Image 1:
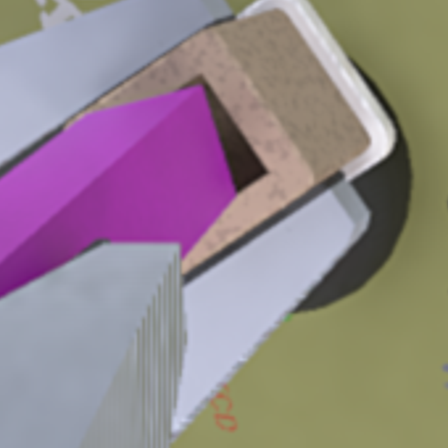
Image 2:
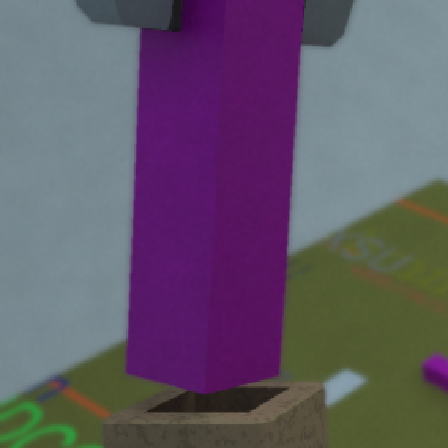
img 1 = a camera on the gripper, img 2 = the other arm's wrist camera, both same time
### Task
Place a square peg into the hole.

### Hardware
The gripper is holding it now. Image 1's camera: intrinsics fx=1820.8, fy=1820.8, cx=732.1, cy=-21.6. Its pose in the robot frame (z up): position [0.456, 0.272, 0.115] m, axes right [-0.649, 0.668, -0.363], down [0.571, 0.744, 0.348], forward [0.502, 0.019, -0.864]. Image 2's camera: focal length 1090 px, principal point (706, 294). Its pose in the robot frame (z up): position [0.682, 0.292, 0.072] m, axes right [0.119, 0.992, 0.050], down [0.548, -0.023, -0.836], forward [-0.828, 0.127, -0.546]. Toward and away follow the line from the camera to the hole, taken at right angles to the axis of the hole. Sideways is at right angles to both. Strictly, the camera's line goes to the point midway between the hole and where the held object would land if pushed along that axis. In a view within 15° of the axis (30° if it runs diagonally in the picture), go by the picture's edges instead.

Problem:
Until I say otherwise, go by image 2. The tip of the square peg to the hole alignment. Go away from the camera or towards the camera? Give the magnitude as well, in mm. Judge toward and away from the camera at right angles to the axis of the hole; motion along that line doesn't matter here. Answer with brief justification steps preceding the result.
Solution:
Image 2: leading end at (204, 375), hole at (220, 399)
Image 1: leading end at (161, 155), hole at (187, 155)
Let g be the gap along the axis, d the offset away from image 2's camera, and s the offset to the right in image 2
s ≈ -1.4 mm
In image 2 it looks 2.8 mm out along the axis: 0.98 g + 0.22 d = 2.8
In image 1 it looks 2.0 mm out along the axis: 0.38 g - 0.77 d - 0.51 s = 2.0
Solving: g = 2.9 mm, d = -0.2 mm
Final answer: away, 0.2 mm
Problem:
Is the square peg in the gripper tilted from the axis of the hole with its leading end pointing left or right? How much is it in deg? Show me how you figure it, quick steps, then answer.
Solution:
Leading end at (204, 375)
30 mm back along its center line: (219, 97)
If it were straight, that would be at (183, 95)
The difference has a component of 35.6 px right
At about 10.5 px/mm, that's 35.6 / 10.5 = 3.4 mm
Its tail end leans asin(3.4 / 30) = 7° that way, so its leading end points left
Final answer: left, 7°
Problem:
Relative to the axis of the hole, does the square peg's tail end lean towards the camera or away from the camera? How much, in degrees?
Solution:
towards, 4°
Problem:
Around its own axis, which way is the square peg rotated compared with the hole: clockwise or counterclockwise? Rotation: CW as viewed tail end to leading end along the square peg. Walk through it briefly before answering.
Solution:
Across its leading end, its midline runs from (166, 365) to (243, 384)
Matched to the hole, that would run from (155, 368) to (254, 381)
So it's rolled about 20° clockwise
Final answer: clockwise
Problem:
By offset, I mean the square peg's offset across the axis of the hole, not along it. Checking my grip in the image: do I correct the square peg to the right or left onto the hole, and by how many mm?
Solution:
Right, 1.4 mm
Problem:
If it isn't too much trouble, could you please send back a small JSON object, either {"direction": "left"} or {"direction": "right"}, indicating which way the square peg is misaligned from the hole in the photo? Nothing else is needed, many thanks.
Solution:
{"direction": "left"}
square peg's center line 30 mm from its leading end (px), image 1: (41, 269)
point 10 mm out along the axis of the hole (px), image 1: (146, 175)
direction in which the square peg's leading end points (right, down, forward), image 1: [-0.01, -0.19, 0.98]
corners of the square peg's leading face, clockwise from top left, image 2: (125, 373), (205, 357), (279, 376), (204, 394)
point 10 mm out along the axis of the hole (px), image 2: (213, 309)
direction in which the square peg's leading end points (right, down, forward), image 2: [-0.12, 0.98, 0.16]
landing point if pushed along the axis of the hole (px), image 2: (206, 401)
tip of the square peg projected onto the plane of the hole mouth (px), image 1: (173, 150)
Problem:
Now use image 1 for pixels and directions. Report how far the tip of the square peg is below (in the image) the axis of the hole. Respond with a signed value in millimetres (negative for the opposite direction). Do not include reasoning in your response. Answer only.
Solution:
-1.0
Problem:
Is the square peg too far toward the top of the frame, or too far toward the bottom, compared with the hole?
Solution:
Too far toward the top
